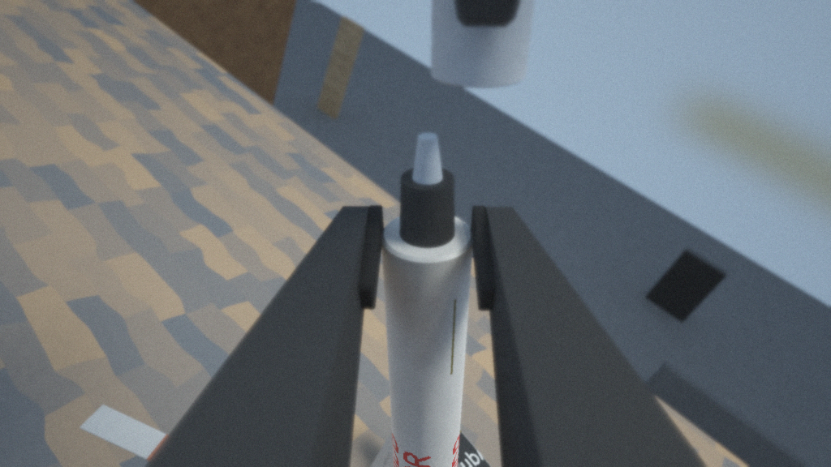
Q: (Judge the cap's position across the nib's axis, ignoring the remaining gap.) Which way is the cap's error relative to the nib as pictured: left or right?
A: Right

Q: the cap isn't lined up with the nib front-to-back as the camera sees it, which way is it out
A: forward, toward the camera
